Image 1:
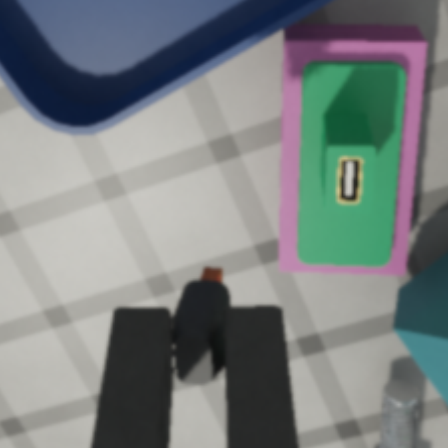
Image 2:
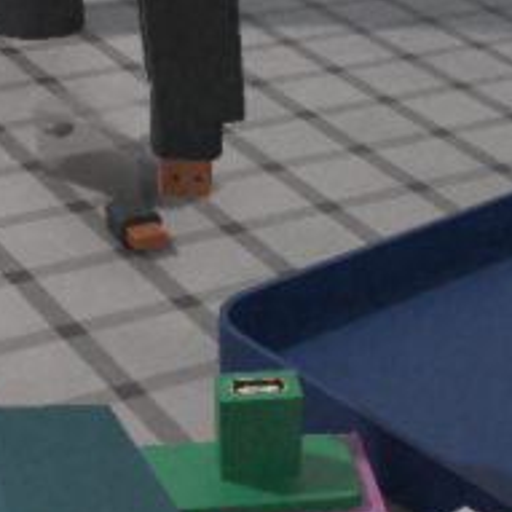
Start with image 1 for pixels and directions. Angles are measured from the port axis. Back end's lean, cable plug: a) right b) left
b

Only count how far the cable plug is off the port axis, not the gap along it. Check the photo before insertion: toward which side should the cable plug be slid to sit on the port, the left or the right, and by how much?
The right, 31.6 mm

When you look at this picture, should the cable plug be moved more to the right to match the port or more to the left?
right

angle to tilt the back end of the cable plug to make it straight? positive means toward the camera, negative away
-5°

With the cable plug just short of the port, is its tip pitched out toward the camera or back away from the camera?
Back away from the camera

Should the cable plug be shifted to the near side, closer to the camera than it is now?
Yes

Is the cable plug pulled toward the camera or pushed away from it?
pushed

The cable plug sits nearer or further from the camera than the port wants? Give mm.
Further, 10.6 mm.
